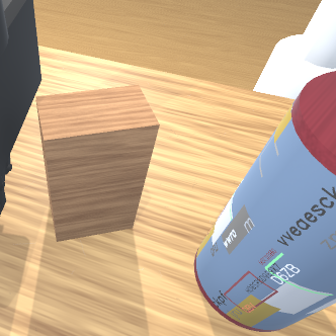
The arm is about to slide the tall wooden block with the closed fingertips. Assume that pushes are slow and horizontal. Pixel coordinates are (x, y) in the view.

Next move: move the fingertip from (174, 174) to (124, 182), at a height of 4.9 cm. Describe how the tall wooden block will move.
It slides, and turns clockwise by about 20° (seen from above).
